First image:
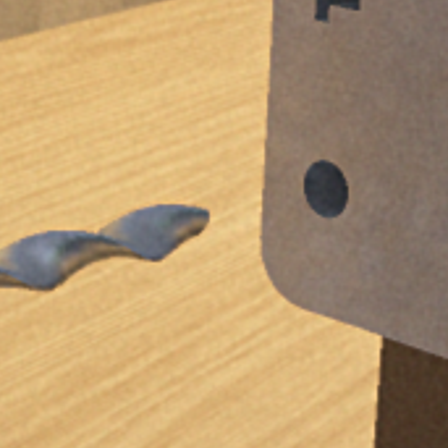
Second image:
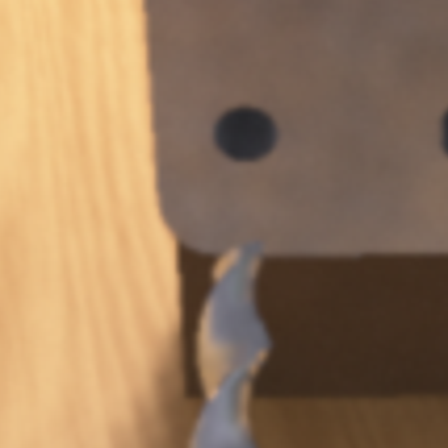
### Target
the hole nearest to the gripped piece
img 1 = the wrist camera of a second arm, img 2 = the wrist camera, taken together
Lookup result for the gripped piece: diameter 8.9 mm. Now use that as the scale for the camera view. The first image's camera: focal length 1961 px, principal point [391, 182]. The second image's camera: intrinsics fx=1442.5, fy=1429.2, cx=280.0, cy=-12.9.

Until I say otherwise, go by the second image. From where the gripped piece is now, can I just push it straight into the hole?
Yes. It's lined up and straight, so guide it straight in.
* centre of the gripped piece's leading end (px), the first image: [193, 224]
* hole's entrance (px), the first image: [325, 189]
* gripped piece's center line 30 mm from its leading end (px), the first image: [50, 260]
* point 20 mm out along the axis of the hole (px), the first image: [246, 209]
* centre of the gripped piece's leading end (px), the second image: [239, 261]
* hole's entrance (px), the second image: [245, 134]
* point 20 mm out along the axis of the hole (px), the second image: [240, 206]
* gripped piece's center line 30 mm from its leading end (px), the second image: [230, 415]
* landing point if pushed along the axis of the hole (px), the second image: [247, 134]
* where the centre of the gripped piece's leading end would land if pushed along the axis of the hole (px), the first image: [327, 189]

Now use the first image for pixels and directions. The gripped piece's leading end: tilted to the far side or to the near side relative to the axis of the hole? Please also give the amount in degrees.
0°

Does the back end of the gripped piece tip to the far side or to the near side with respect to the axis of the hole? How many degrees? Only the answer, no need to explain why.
0°
